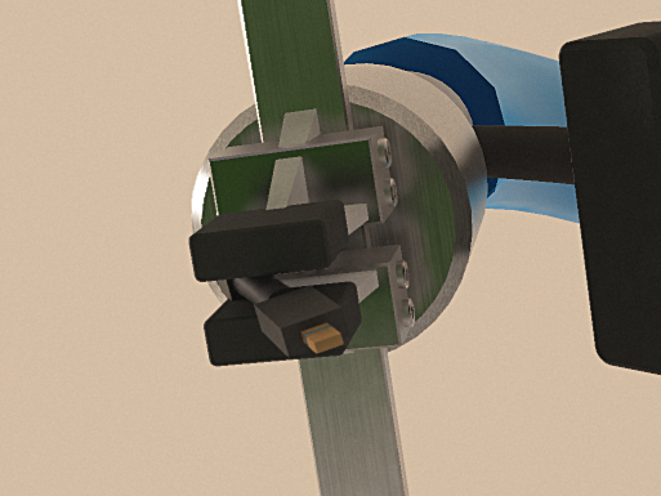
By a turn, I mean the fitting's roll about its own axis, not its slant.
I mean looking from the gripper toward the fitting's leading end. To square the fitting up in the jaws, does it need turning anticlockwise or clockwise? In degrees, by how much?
7 degrees anticlockwise

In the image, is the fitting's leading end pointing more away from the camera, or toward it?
Toward

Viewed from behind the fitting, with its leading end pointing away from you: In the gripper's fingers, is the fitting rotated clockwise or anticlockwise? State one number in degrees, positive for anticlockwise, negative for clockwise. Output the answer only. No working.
-7
